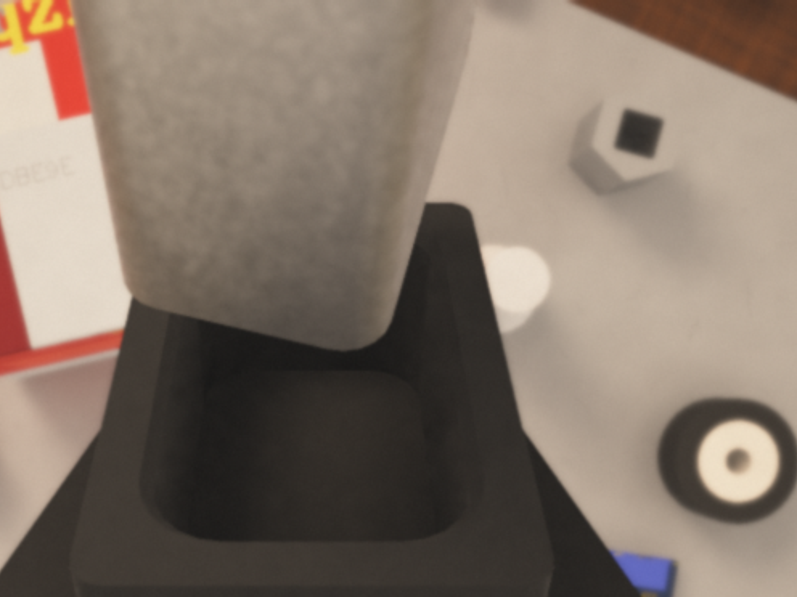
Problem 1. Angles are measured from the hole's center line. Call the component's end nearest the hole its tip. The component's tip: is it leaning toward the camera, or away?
away
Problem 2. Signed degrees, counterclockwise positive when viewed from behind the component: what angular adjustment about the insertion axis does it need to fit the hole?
+15
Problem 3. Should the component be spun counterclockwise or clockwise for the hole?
Counterclockwise
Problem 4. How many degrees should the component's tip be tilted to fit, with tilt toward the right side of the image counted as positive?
2°
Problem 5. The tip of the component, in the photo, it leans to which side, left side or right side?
left
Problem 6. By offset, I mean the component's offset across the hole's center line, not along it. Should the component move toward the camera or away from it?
toward
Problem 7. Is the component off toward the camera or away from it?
away
